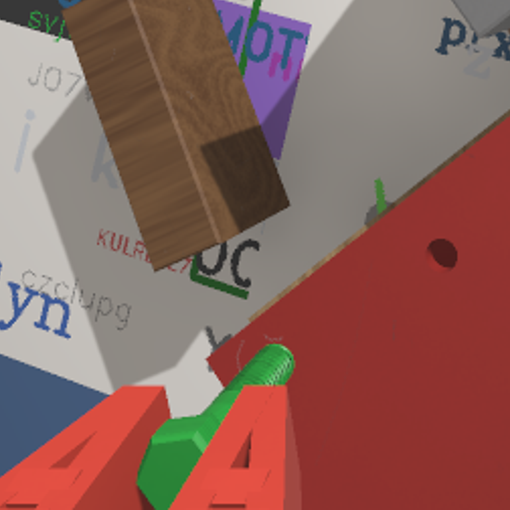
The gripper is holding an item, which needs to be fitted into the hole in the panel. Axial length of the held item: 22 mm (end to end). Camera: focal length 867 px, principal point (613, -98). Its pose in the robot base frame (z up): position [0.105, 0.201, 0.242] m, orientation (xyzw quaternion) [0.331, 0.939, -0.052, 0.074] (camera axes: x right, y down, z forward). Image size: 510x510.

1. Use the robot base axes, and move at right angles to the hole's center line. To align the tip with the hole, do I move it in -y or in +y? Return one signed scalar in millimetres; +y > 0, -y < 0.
4
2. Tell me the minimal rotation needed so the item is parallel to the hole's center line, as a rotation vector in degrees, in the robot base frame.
[6, 6, 0]
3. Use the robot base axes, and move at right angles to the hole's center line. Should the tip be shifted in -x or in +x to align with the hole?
-x
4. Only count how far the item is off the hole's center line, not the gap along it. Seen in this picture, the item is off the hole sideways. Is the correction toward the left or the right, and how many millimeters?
Toward the right, 5 mm
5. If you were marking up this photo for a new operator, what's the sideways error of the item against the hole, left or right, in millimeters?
Left, 5 mm
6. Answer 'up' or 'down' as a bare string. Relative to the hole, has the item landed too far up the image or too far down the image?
up
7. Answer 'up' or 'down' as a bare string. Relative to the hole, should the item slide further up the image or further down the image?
down
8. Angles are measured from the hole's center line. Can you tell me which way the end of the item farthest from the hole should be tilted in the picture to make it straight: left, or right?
Left
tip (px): (275, 363)
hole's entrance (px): (441, 255)
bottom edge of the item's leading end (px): (274, 383)
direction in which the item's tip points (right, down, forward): [0.04, 0.04, 1.00]
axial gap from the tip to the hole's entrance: 40 mm
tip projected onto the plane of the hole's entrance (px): (410, 248)
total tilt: 8°
